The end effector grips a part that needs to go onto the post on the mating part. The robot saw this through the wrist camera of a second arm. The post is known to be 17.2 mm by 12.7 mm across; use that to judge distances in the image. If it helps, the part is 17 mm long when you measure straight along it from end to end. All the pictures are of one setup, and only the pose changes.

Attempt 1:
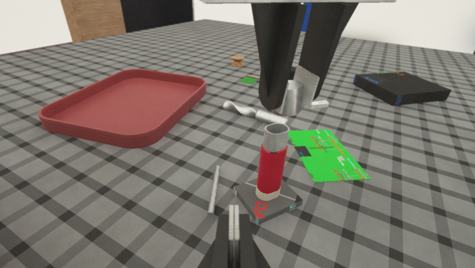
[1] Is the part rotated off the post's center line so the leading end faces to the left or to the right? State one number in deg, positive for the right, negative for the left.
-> 7

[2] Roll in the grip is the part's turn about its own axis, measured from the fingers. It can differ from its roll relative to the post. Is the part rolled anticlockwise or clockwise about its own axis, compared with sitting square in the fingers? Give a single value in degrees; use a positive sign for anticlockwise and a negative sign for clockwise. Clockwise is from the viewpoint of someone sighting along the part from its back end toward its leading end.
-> 29

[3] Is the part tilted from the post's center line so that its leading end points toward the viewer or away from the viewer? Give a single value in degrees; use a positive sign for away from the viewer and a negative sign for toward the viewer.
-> -4
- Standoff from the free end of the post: 12.4 mm

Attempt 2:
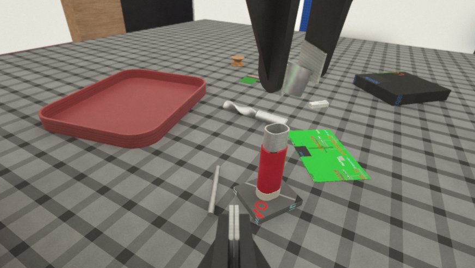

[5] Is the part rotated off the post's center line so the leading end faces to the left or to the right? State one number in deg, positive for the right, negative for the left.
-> -17

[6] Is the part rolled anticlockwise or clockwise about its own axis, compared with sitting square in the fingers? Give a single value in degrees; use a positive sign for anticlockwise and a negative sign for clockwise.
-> 0

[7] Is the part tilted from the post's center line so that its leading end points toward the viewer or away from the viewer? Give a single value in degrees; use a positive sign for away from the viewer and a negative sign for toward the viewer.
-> -12
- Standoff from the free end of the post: 26.1 mm

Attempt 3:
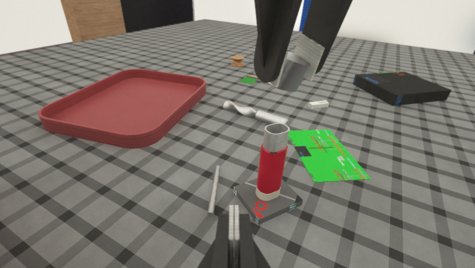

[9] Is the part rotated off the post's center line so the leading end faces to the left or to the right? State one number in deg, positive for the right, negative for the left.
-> -19

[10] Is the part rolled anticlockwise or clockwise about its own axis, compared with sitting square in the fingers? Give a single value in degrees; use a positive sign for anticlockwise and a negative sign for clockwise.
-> -11
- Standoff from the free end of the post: 31.7 mm

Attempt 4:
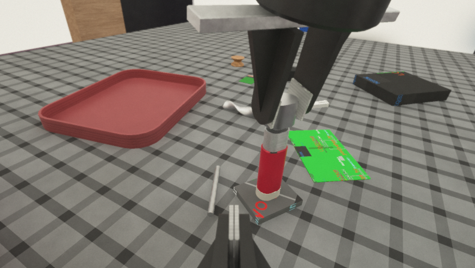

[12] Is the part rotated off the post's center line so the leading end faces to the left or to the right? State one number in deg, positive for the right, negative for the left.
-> 0

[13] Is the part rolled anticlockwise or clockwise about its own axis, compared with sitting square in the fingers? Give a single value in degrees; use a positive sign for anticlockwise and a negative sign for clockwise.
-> 0

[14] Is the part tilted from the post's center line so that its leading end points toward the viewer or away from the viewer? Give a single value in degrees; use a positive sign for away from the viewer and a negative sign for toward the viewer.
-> 0
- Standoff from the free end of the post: 4.6 mm

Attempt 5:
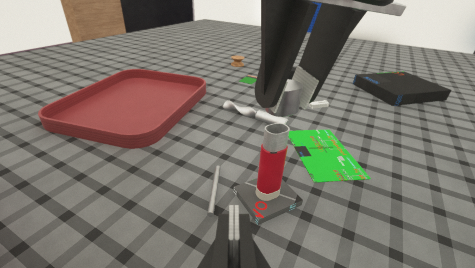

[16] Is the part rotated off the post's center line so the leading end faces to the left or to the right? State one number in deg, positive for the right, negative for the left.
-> 0

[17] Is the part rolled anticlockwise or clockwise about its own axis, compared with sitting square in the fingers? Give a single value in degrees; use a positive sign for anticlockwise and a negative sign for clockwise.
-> 0

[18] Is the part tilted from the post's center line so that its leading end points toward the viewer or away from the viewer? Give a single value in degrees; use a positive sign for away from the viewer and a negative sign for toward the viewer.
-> 1
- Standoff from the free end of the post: 13.4 mm

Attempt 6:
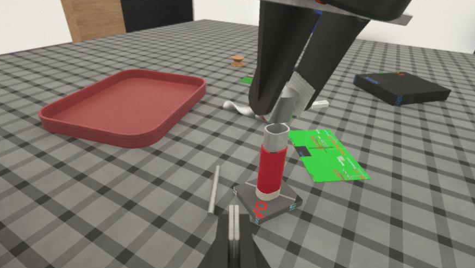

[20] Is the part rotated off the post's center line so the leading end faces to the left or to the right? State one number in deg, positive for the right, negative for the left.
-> -8

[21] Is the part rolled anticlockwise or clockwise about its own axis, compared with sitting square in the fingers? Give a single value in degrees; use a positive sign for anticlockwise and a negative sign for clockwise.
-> 0

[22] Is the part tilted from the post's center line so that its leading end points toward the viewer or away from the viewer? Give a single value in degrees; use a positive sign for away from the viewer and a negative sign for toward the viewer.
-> -2
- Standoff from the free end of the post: 12.8 mm

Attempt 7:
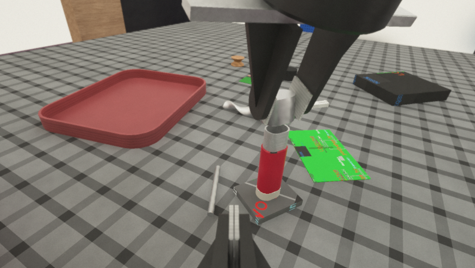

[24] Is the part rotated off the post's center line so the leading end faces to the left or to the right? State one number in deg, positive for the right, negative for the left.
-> 7

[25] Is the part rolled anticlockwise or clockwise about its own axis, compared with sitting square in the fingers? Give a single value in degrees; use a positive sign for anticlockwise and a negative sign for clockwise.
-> -1

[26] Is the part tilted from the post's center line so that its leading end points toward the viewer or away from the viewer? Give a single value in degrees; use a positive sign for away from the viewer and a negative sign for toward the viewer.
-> -3
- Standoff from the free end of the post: 7.9 mm

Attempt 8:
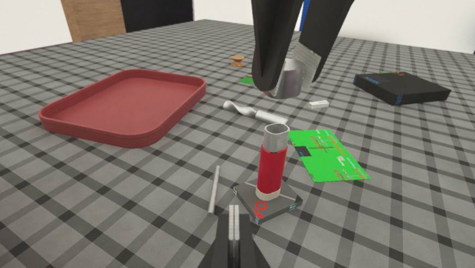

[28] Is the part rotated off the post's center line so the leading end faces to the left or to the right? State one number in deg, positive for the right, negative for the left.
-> 0

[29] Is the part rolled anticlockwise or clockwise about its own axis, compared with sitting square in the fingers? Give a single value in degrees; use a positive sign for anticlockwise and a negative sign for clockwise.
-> -7

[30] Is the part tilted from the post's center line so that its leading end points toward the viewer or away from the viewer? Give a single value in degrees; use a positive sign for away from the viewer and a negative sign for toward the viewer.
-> 3
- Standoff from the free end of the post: 27.9 mm
